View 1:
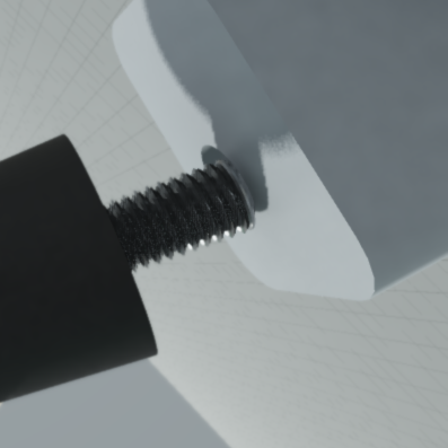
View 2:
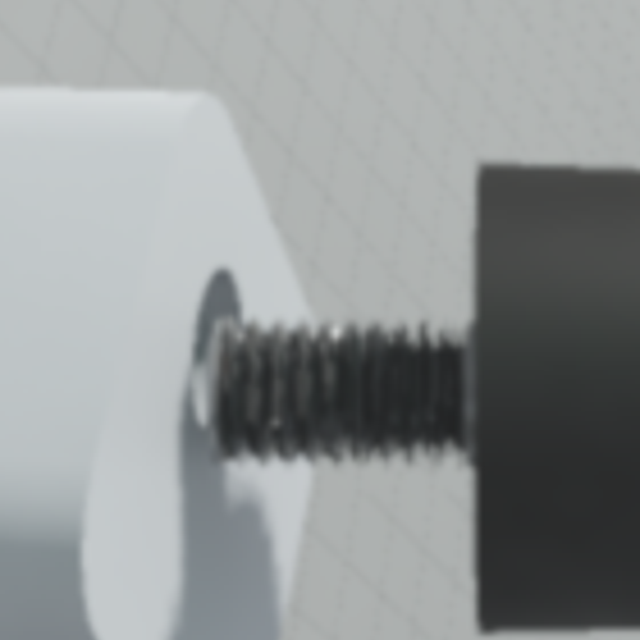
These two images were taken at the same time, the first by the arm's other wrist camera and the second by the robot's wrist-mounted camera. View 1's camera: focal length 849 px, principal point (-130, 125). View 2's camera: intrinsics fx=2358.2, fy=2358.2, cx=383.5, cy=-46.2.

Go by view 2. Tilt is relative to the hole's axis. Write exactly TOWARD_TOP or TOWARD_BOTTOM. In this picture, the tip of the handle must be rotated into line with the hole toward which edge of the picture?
TOWARD_TOP
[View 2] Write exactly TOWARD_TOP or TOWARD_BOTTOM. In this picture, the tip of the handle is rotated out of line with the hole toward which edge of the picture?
TOWARD_BOTTOM
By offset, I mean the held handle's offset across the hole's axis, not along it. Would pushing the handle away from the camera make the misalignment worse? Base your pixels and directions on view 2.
No
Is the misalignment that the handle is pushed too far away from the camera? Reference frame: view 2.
No
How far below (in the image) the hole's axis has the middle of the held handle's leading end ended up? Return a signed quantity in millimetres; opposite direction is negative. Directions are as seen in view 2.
2.8
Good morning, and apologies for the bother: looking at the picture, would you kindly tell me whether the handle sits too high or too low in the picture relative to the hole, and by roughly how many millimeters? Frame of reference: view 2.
Too low, by 2.8 mm
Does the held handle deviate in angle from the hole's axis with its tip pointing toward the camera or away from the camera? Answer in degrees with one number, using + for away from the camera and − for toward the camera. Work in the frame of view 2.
-10
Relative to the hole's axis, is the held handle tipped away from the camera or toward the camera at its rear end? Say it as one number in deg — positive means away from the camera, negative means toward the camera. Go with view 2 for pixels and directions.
10
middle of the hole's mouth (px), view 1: (227, 181)
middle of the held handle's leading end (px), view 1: (237, 193)
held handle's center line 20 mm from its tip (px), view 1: (88, 248)
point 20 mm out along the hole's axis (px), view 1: (94, 253)
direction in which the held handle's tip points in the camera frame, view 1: [0.92, -0.37, -0.12]
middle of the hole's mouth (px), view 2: (218, 349)
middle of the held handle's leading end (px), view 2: (215, 391)
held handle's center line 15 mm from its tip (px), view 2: (443, 393)
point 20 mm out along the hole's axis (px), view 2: (510, 364)
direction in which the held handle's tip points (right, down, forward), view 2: [-1.00, 0.00, 0.07]
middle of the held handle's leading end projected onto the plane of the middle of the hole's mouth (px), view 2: (201, 390)
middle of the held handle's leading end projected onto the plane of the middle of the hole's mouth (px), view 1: (244, 189)
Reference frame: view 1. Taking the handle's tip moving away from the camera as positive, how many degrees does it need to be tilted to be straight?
6°
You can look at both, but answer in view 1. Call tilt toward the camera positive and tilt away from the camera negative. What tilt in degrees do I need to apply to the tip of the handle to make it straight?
-6°
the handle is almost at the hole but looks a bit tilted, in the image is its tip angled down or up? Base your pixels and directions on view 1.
its tip is angled down.
